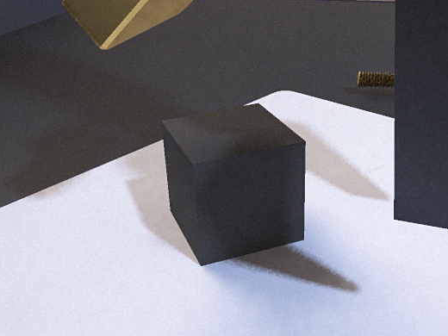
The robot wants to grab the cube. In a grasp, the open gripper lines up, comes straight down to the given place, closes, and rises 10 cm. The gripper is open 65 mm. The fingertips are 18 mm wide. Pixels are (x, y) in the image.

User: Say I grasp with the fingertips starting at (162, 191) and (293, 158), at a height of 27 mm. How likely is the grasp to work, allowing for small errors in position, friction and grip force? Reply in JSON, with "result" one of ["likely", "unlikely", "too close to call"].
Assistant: {"result": "likely"}
